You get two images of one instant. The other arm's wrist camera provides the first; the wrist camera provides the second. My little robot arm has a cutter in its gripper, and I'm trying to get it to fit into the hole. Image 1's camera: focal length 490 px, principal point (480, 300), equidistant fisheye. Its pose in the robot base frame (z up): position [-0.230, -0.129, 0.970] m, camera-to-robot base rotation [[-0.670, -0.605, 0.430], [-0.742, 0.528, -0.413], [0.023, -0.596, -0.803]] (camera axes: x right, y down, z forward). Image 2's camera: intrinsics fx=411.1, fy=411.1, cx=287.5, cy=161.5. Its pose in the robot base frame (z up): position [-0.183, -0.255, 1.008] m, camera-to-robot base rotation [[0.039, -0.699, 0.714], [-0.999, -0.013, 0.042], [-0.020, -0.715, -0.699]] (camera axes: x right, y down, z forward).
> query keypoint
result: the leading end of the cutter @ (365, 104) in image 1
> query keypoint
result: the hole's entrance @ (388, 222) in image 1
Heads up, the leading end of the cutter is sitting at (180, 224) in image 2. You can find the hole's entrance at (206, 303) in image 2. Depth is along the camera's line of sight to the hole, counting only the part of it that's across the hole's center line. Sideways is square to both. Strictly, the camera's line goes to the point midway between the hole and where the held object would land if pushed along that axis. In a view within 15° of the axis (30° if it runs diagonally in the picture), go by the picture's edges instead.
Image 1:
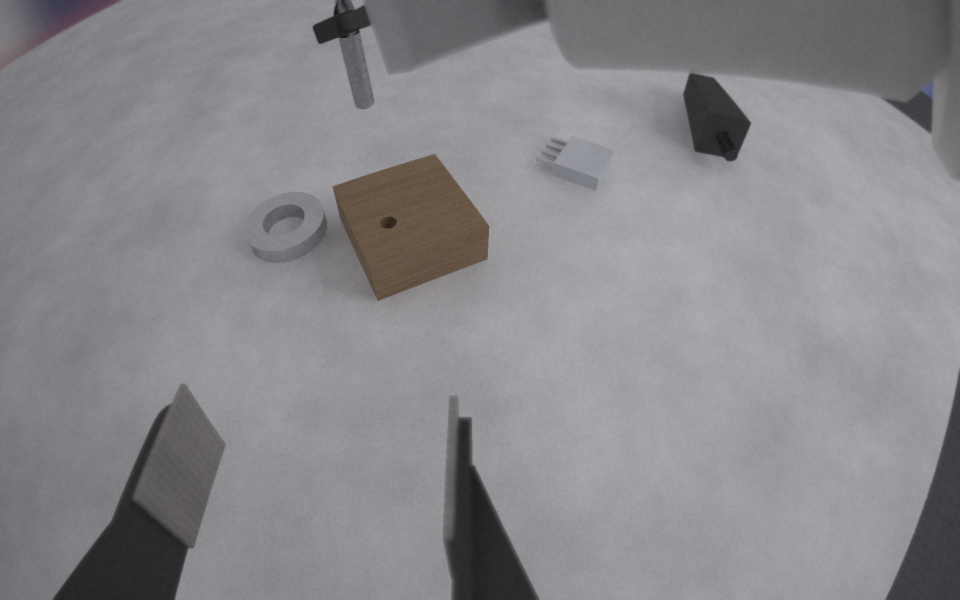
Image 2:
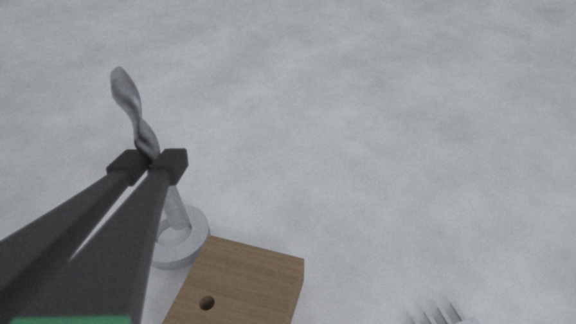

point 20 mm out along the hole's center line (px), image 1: (383, 189)
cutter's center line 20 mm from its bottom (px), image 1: (354, 58)
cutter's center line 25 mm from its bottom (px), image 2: (162, 180)
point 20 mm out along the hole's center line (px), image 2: (200, 282)
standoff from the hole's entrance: 61.5 mm
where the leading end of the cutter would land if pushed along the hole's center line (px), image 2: (205, 298)
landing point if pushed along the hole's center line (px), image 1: (383, 220)

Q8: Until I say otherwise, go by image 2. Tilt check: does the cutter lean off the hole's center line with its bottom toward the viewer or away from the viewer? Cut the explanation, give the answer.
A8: toward

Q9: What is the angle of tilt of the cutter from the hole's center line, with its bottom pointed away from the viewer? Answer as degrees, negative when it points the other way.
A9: -3

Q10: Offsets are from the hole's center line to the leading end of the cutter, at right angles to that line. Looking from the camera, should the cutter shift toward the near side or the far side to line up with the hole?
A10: Near side

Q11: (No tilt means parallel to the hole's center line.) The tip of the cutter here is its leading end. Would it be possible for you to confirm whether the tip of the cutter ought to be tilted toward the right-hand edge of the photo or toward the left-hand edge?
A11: It ought to be tilted toward the left-hand edge.

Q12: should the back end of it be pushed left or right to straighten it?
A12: right

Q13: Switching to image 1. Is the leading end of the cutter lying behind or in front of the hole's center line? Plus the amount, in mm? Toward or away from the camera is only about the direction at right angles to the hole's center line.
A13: 1.7 mm behind

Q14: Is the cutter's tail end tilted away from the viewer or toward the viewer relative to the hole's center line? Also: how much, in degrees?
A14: 1° toward

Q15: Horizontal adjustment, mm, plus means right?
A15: 2.2 mm

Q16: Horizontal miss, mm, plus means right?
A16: -2.2 mm
